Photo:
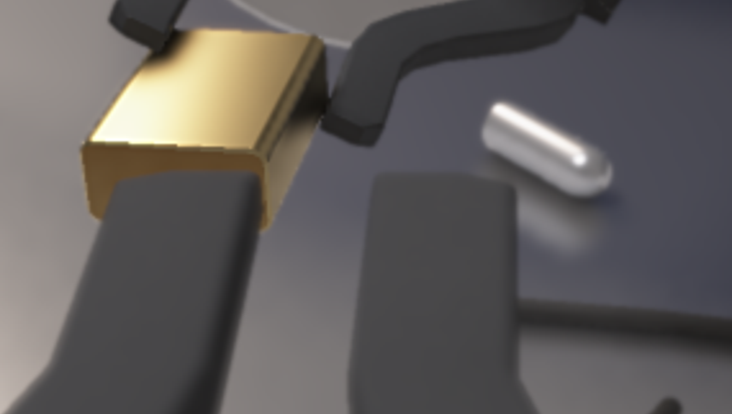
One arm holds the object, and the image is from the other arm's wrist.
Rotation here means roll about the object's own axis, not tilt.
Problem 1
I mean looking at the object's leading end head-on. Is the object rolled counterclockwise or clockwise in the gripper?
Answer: counterclockwise

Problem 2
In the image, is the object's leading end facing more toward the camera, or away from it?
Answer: toward
